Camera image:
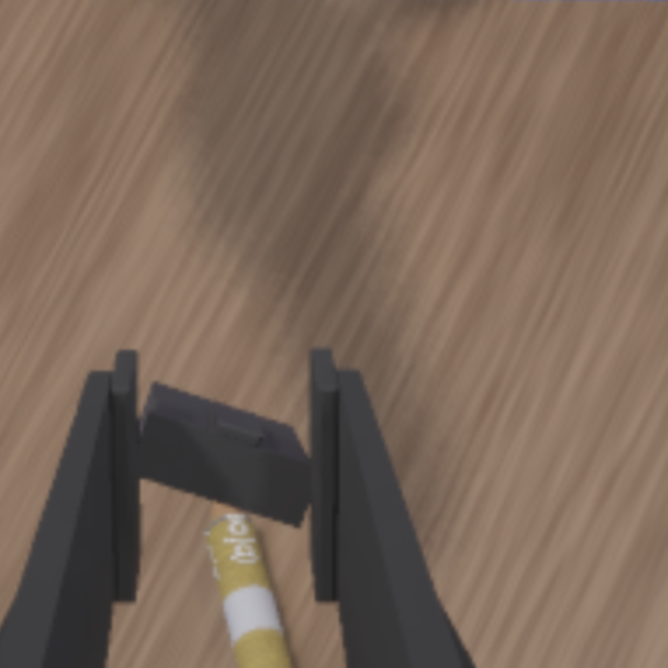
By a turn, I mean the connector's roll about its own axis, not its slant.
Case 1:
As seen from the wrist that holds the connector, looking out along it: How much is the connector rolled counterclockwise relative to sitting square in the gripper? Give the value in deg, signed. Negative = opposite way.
-19
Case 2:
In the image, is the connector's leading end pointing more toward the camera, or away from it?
away
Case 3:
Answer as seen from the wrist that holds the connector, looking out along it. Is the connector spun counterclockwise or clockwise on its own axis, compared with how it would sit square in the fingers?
clockwise
